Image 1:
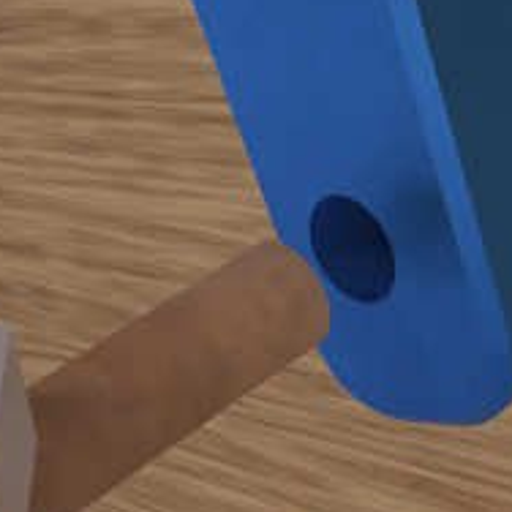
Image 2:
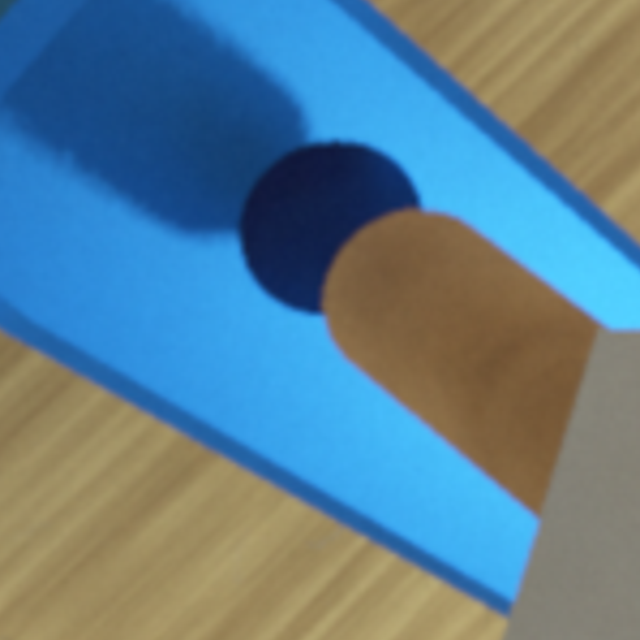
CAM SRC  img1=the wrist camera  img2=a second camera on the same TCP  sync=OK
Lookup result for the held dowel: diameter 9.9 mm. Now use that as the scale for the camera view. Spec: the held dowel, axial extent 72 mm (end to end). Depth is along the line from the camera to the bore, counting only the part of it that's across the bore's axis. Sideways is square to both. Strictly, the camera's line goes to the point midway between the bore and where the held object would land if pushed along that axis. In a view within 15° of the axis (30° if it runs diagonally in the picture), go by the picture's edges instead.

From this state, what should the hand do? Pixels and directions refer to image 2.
It's lined up and straight, so slide it straight in.
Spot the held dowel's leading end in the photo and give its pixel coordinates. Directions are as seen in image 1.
(287, 294)
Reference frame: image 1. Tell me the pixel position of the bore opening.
(351, 250)
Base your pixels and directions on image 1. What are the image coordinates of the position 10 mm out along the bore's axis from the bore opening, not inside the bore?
(275, 300)
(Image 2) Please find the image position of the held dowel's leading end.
(415, 297)
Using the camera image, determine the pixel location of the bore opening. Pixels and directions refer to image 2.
(334, 229)
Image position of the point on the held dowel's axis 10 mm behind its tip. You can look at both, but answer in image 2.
(518, 377)
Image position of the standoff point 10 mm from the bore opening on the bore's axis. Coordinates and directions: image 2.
(431, 305)
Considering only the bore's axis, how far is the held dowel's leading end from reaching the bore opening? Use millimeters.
8.7 mm
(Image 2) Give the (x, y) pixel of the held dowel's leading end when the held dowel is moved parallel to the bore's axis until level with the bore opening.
(331, 231)
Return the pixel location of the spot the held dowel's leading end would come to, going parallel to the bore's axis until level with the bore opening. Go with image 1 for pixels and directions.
(353, 251)
